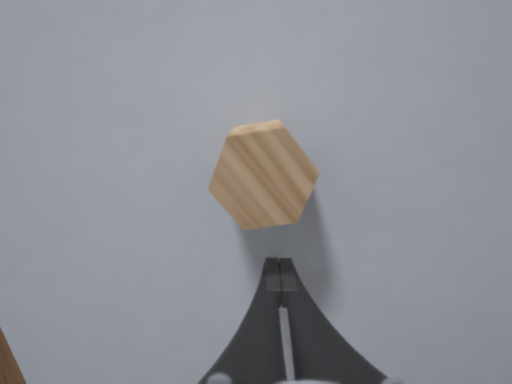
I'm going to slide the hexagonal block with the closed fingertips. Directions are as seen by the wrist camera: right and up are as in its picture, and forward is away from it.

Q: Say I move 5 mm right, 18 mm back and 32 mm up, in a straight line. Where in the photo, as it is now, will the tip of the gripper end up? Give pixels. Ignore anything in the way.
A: (292, 197)

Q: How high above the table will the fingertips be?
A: 14 mm

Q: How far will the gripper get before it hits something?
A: About 30 mm

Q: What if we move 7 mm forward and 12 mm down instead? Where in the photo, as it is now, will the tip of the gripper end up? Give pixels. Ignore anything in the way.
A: (277, 286)

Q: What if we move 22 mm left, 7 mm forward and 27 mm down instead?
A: (232, 317)
